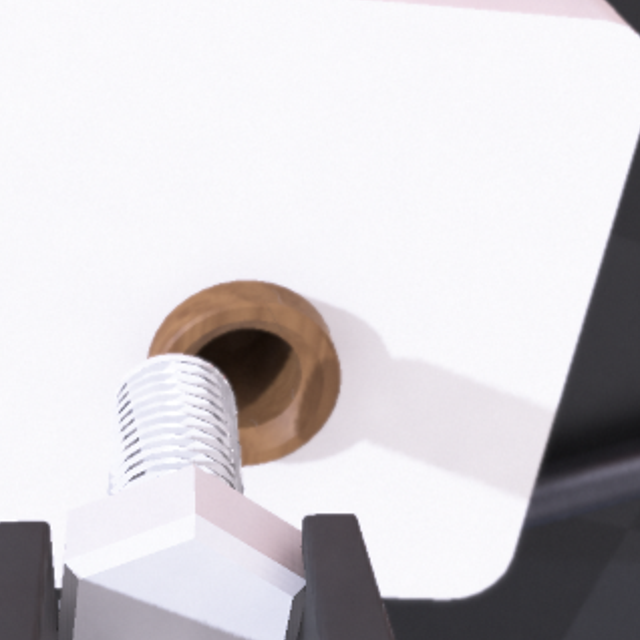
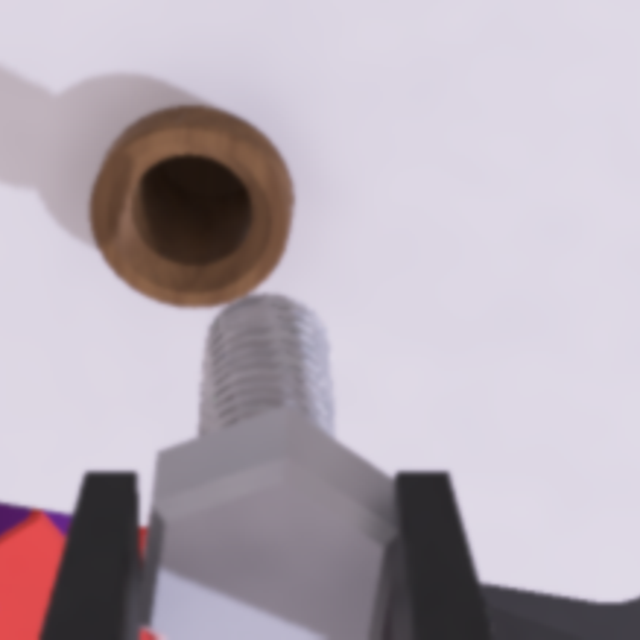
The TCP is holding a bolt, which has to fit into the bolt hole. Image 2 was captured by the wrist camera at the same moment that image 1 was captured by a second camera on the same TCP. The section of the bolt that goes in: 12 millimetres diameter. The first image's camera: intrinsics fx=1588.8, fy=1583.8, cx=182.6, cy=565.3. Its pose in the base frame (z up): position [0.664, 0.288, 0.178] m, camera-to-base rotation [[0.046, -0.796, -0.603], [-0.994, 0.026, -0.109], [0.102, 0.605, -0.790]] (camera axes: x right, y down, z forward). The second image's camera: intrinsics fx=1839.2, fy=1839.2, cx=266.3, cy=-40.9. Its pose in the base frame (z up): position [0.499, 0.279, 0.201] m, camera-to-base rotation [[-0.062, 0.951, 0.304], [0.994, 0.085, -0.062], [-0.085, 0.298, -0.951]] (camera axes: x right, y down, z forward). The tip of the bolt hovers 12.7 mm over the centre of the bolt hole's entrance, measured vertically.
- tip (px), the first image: (173, 405)
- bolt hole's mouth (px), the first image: (246, 389)
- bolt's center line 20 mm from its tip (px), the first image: (176, 525)
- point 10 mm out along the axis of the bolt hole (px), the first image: (260, 441)
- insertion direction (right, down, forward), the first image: [-0.10, -0.60, 0.79]
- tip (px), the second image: (266, 346)
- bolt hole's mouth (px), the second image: (189, 219)
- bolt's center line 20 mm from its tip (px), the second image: (266, 471)
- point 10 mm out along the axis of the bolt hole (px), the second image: (175, 265)
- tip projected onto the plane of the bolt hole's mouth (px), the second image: (277, 282)
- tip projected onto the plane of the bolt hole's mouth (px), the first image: (161, 339)
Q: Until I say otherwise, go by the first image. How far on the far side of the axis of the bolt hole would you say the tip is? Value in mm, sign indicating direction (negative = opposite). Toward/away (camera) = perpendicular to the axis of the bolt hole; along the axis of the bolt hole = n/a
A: -8.0
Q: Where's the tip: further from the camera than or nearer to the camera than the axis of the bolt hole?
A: nearer
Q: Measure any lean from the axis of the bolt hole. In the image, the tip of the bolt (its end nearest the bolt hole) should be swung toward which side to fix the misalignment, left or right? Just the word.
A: left
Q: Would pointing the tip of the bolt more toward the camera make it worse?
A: No
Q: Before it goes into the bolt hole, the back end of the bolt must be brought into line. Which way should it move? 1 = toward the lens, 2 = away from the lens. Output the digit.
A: 2
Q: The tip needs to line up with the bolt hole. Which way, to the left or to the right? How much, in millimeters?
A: 7.4 mm right
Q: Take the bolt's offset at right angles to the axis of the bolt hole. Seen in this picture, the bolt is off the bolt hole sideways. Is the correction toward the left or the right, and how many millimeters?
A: Toward the right, 7.4 mm
